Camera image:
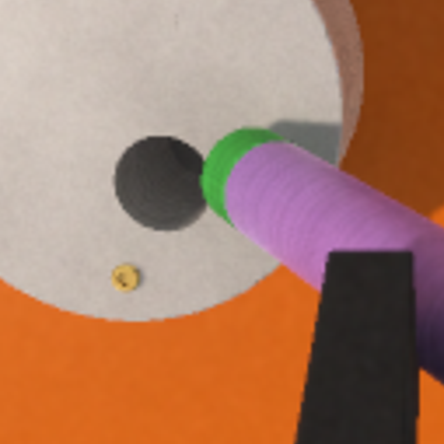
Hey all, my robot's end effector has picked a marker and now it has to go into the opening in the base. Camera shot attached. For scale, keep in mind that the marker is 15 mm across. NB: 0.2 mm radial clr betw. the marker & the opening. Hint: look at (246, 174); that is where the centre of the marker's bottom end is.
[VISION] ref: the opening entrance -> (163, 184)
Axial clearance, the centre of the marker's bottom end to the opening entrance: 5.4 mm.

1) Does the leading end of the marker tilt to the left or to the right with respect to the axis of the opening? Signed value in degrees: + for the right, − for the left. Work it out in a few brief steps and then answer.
Leading end at (246, 174)
50 mm back along its center line: (411, 281)
If it were straight, that would be at (172, 276)
The difference has a component of 229.0 px to the right
At about 8.63 px/mm, that's 229.0 / 8.63 = 26.5 mm
Its back end leans asin(26.5 / 50) = 32° that way, so its leading end points to the left
Answer: -32
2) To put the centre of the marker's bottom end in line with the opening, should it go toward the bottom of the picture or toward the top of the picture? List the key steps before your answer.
Leading end at (246, 174), opening at (163, 184)
Gap along the axis ≈ 5.4 mm
Pushed straight in, it lands at (252, 166)
Its miss has a component of 18.5 px toward the top of the picture
Scale that way ≈ 6.28 px/mm
Offset = 18.5 / 6.28 = 2.9 mm
Answer: down
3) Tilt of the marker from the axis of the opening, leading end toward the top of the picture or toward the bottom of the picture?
up
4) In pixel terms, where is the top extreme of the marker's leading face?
(245, 132)
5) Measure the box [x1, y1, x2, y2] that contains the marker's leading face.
[205, 132, 285, 215]
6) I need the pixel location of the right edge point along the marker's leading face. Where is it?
(285, 167)
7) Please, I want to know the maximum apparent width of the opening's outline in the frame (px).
101
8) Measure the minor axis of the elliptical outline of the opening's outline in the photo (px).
93
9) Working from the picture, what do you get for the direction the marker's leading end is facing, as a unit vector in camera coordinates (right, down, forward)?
[-0.51, -0.30, 0.81]
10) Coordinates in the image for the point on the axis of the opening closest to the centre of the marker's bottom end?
(155, 192)
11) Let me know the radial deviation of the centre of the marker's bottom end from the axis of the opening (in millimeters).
14.3
